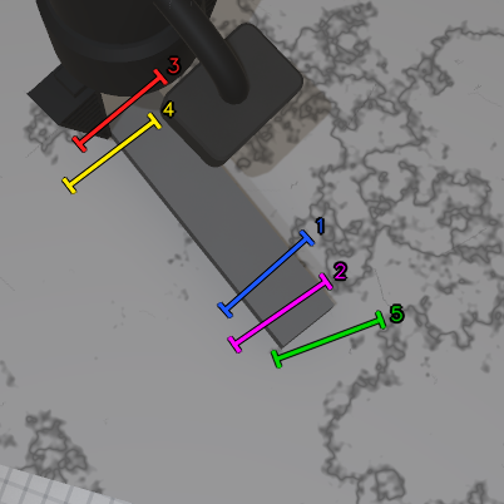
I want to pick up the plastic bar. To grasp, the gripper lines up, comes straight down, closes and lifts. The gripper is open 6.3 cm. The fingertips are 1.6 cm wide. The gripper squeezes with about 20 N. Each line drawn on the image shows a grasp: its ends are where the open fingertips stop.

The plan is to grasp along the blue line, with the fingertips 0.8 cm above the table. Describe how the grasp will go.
It's held firmly, and lifts cleanly.
